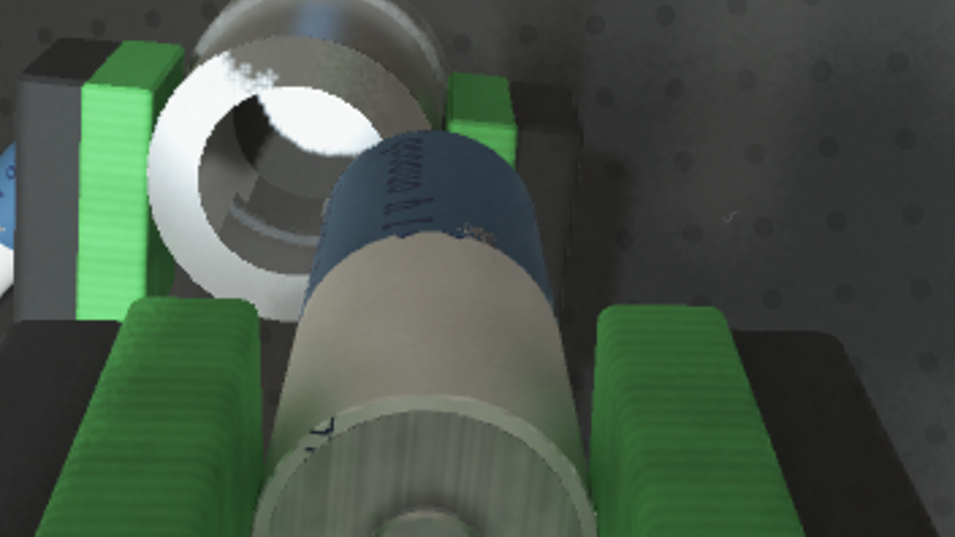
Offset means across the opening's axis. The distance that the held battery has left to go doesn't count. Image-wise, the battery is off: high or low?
High

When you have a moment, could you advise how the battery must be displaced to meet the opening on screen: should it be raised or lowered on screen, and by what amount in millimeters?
Lowered, 1.7 mm

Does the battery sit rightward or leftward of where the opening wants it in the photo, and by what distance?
Rightward, 15.4 mm
